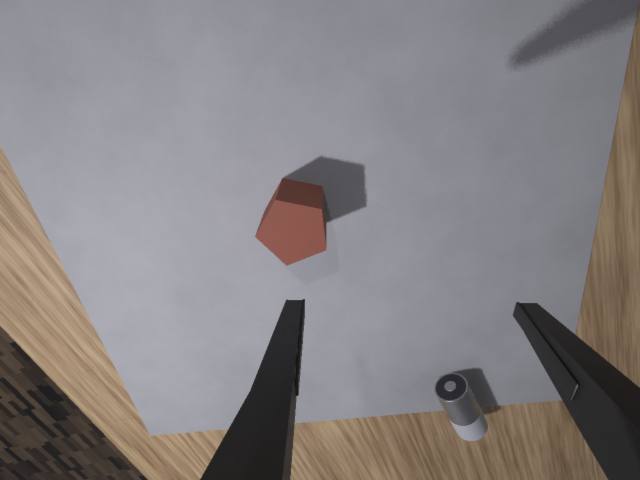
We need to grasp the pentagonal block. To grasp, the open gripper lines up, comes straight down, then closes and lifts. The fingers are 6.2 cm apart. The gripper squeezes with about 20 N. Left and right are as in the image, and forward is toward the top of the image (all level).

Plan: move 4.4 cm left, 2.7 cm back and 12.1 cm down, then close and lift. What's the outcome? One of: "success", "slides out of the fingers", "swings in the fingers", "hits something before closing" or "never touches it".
success

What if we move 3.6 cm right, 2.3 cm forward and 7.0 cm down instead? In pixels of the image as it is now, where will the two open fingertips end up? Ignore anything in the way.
(395, 164) and (540, 166)

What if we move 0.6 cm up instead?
(304, 318) and (523, 321)
